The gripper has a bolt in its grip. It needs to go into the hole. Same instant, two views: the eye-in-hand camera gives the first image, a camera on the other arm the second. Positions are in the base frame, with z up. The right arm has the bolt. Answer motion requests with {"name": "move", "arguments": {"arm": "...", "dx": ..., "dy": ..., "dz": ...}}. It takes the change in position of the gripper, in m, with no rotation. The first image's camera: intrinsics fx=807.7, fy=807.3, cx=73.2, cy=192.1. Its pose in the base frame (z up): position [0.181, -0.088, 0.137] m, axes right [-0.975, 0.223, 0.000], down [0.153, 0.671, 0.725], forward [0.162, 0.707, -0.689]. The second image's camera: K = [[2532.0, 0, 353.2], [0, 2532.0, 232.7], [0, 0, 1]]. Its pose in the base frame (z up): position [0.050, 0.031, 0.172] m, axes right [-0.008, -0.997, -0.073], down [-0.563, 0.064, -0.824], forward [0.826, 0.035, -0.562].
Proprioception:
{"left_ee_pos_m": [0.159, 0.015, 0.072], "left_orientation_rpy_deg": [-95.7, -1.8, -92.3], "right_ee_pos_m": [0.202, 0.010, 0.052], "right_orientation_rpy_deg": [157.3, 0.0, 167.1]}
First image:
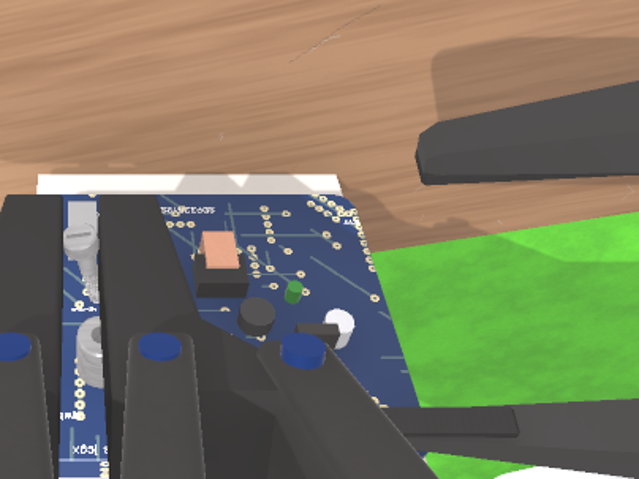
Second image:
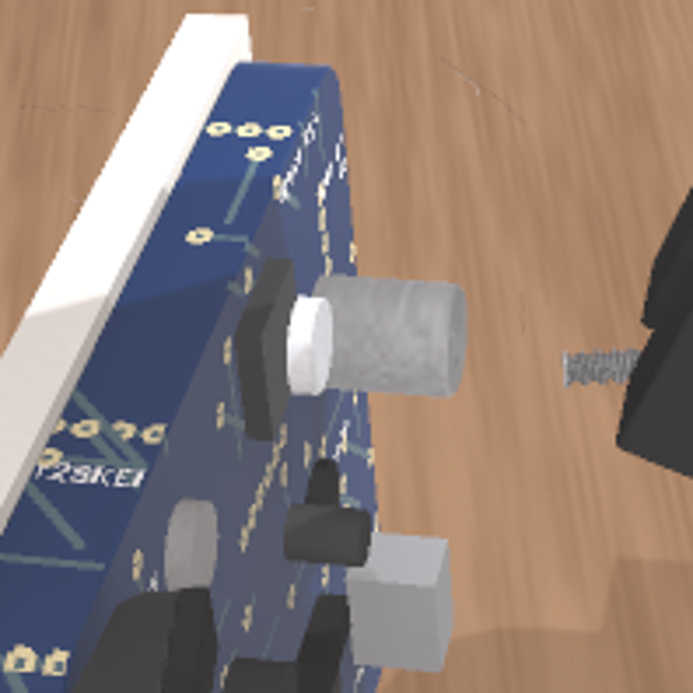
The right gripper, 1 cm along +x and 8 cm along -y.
{"name": "move", "arguments": {"arm": "right", "dx": 0.010, "dy": -0.080, "dz": 0.000}}
